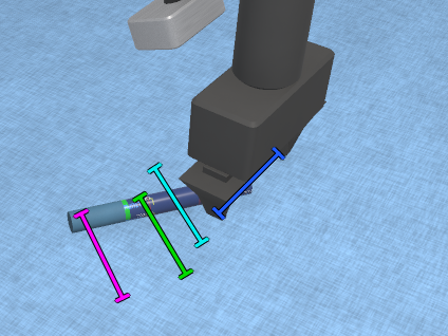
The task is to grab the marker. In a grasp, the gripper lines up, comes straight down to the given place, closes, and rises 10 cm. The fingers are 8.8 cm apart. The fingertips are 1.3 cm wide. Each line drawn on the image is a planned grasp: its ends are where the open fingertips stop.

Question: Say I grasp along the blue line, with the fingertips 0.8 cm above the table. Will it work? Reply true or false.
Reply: false
